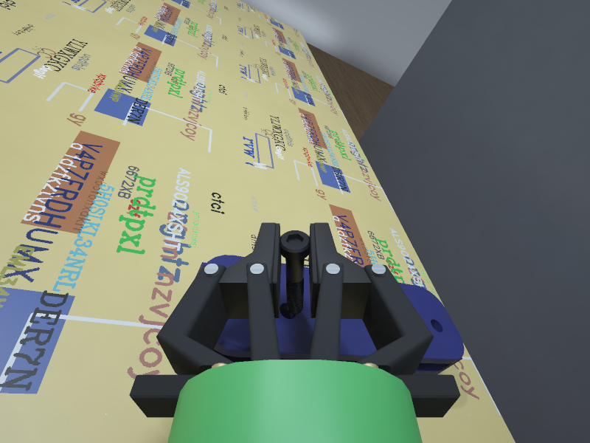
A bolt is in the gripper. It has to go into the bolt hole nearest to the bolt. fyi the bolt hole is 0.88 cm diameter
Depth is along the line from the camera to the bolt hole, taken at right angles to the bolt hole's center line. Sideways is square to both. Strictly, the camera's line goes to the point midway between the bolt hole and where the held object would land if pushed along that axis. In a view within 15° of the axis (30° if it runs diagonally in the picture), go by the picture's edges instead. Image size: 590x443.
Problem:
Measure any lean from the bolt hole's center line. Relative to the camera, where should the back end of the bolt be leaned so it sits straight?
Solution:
Away from the camera
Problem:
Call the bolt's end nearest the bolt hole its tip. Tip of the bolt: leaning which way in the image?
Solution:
Right
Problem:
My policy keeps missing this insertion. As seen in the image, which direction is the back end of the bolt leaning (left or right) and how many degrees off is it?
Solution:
Left, 21.1 degrees
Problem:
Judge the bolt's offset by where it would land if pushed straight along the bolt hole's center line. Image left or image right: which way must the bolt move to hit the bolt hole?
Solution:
Image left
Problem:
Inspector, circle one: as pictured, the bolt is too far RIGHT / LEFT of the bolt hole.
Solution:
Right
